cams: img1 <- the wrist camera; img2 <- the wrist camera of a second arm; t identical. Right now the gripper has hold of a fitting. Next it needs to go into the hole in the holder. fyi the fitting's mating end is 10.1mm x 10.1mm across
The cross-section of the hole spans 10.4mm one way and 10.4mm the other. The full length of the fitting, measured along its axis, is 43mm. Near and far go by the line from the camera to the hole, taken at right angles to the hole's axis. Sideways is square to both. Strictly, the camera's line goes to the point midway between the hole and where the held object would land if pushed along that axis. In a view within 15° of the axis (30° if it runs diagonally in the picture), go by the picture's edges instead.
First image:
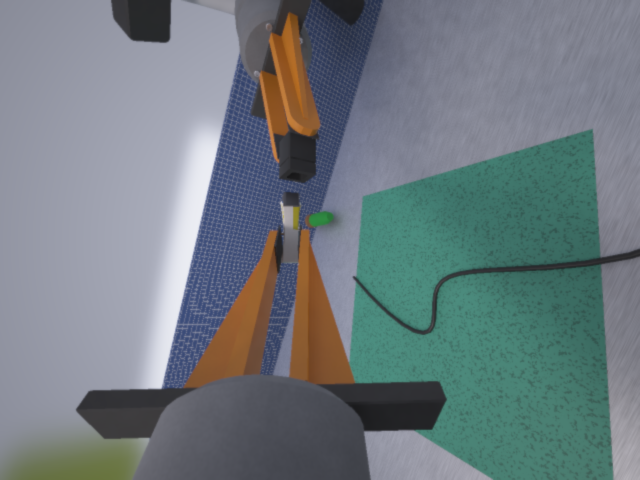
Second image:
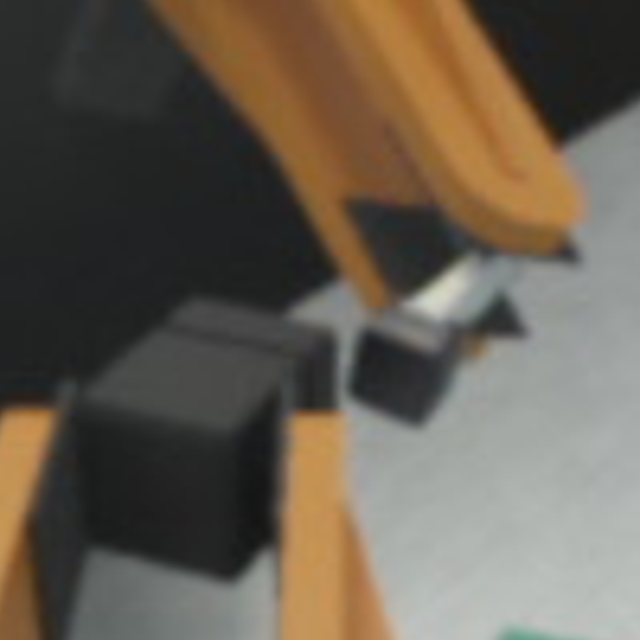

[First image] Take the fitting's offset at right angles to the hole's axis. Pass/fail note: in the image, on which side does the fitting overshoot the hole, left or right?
Left
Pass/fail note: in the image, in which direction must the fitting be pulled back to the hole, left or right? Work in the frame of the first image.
Right
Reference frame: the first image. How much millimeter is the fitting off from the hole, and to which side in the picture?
3.9 mm to the left
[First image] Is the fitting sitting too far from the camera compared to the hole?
Yes
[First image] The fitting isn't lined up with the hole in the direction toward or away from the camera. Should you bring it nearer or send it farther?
Nearer
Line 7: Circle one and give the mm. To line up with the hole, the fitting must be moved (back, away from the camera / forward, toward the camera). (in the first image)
Forward, toward the camera, 10.8 mm
